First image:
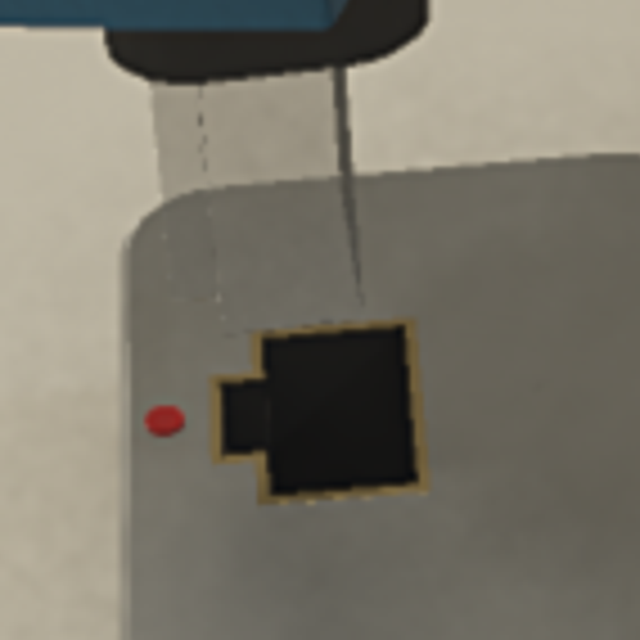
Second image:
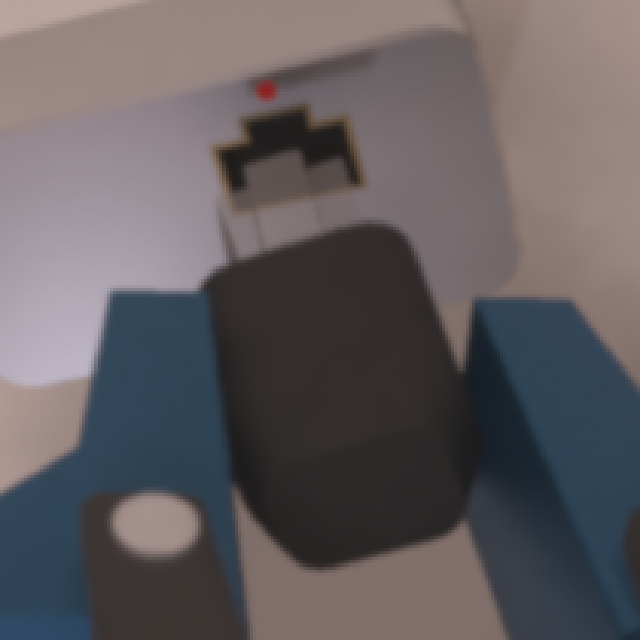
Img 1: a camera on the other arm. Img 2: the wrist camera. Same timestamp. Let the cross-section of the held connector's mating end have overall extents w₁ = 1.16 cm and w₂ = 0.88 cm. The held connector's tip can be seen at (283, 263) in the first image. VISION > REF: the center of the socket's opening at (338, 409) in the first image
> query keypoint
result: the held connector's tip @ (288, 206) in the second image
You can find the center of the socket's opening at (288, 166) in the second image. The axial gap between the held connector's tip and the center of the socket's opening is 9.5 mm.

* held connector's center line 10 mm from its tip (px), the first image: (268, 80)
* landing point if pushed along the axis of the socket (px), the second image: (282, 149)
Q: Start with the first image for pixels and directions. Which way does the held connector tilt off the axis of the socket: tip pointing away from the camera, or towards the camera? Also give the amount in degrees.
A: 4 degrees towards
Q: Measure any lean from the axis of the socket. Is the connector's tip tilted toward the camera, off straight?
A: Yes.
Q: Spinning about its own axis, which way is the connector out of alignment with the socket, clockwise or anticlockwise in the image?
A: It's out anticlockwise.
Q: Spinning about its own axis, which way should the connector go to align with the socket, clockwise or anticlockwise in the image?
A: It should go clockwise.
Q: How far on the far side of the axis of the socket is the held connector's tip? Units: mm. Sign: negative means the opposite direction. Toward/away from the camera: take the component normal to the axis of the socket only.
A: 0
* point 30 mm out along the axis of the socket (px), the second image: (314, 379)
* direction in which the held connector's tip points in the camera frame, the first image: [0.10, 0.72, 0.68]
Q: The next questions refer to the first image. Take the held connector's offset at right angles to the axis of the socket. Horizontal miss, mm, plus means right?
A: -2 mm
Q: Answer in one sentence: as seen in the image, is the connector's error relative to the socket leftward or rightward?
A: Its error is leftward.
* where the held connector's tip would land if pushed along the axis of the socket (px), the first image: (297, 415)
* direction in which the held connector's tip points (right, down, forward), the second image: [-0.02, -0.47, 0.88]
